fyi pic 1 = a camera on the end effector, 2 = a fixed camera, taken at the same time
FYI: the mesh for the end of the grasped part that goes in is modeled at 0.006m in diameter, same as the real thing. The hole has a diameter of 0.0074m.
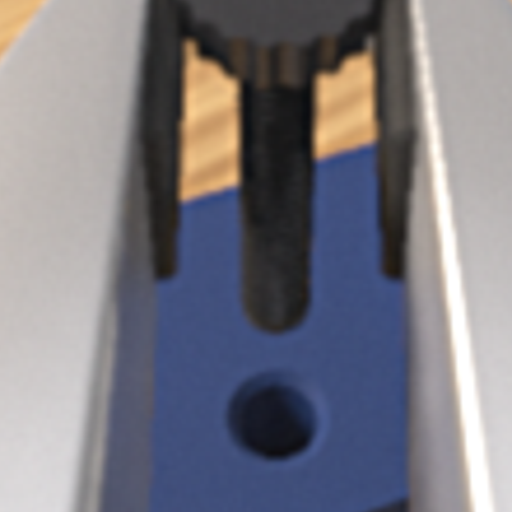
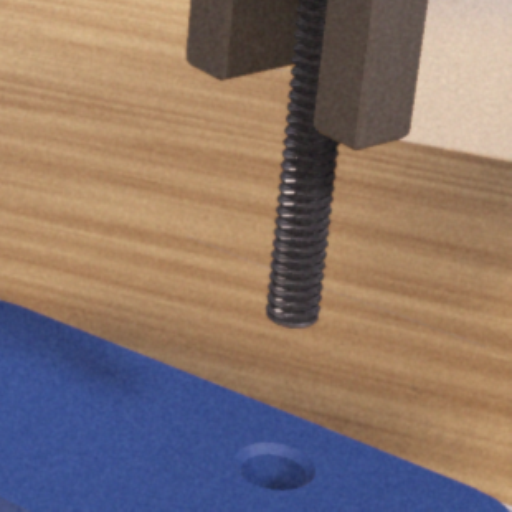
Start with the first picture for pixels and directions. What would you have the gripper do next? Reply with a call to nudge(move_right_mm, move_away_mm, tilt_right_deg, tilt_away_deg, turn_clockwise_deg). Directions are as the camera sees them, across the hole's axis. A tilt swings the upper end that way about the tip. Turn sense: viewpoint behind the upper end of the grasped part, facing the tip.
nudge(0.2, 0.0, 0, 0, 0)
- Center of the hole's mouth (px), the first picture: (277, 417)
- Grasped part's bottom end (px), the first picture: (275, 304)
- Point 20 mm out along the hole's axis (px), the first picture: (277, 301)
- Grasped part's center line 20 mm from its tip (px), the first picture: (276, 167)
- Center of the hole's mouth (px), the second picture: (274, 465)
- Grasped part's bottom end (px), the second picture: (292, 316)
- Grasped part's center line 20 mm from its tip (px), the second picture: (310, 149)
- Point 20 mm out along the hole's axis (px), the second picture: (291, 312)
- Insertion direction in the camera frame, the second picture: [-0.03, 0.92, 0.39]
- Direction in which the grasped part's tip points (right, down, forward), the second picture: [-0.03, 0.92, 0.38]
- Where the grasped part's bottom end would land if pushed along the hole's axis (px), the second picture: (275, 466)
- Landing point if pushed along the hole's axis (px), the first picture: (276, 417)

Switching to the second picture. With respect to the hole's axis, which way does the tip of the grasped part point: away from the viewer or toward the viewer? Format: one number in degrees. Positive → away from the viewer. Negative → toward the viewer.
0
